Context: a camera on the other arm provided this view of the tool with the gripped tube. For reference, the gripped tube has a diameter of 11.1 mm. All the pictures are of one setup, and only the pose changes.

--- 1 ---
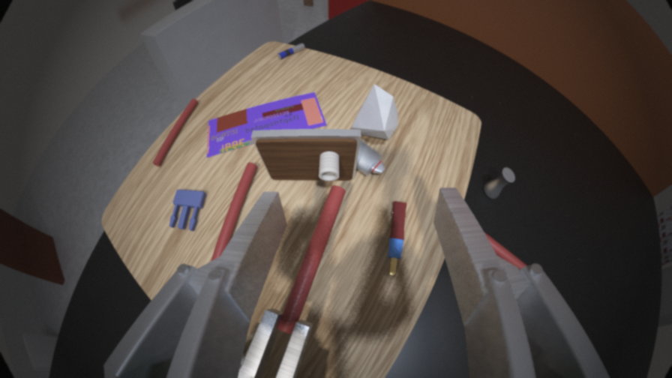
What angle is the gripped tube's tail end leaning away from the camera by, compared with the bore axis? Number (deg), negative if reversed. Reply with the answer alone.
-0.6
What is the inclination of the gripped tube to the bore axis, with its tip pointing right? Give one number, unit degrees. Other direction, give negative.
18.4
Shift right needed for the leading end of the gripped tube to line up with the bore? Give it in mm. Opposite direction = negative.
-7.1

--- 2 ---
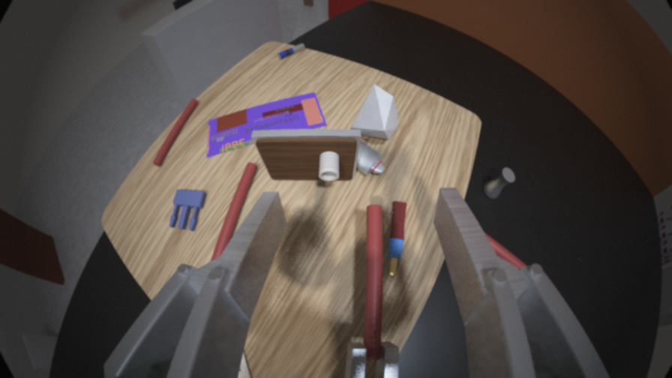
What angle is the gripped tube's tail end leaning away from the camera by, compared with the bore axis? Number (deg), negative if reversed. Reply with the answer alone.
-0.1
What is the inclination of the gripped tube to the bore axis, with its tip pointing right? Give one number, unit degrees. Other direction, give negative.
2.5
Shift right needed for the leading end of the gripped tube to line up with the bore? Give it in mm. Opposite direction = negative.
-32.1

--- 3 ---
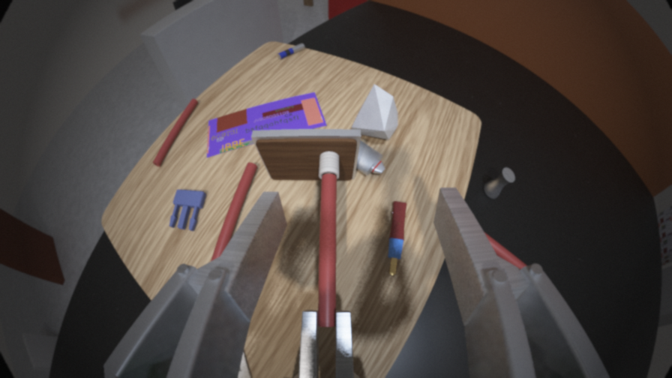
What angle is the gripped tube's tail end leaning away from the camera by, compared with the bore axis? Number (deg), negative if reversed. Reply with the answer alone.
0.0
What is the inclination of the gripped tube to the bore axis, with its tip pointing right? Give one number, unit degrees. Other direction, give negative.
0.0
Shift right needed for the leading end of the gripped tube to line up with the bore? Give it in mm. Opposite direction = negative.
-0.2

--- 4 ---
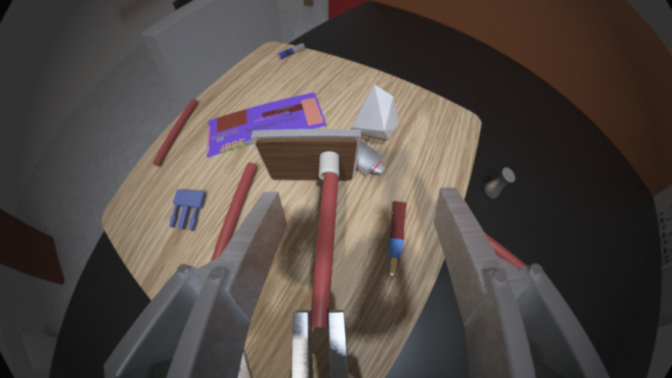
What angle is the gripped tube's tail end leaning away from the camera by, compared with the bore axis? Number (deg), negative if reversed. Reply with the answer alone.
-3.1
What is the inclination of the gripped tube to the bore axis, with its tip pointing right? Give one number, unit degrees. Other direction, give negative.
3.4
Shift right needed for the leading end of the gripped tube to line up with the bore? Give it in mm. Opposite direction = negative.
-1.7

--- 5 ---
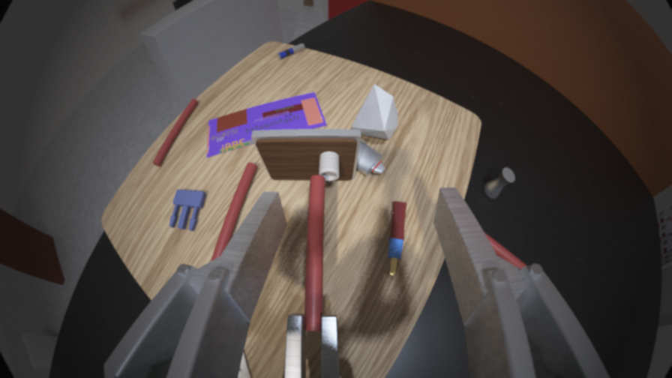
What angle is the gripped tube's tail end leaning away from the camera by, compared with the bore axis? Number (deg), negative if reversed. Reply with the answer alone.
0.0
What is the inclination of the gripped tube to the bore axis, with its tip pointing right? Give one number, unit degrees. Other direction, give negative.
0.0
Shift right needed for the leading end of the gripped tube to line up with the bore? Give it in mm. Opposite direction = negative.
8.1

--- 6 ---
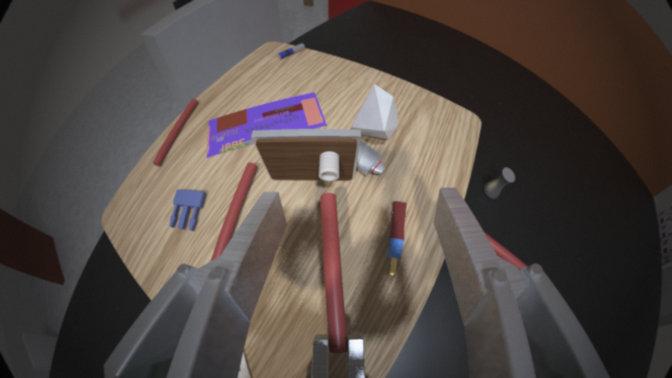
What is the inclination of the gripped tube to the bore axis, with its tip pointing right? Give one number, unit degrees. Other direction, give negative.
-4.1
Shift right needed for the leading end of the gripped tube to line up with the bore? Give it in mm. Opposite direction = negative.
0.1

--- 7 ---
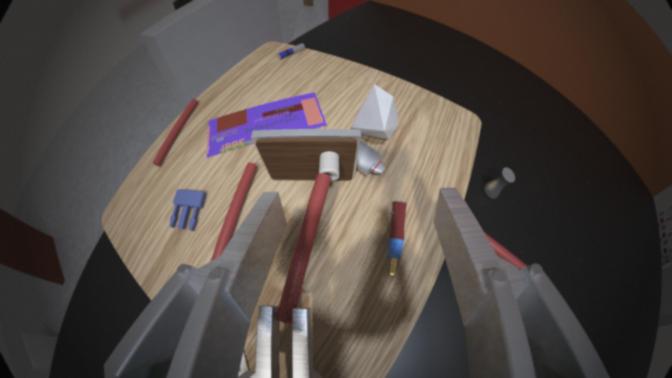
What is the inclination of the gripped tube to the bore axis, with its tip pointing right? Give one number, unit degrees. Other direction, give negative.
12.8
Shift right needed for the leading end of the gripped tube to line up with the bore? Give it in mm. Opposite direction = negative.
3.6
